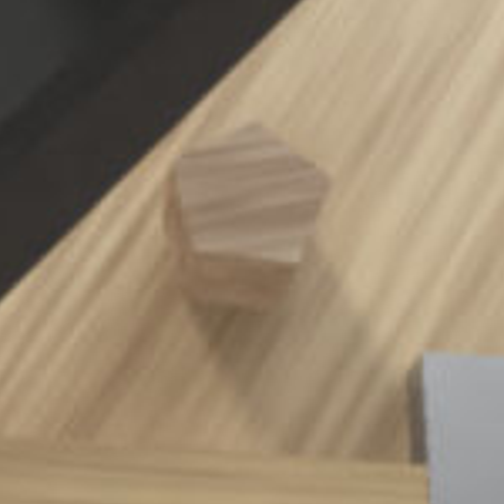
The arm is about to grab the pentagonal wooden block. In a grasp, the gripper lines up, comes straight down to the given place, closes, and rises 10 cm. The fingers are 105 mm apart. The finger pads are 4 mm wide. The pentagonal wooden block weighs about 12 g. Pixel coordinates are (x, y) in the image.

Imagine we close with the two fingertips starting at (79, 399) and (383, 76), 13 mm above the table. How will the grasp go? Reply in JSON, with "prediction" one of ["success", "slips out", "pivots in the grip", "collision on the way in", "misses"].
{"prediction": "success"}
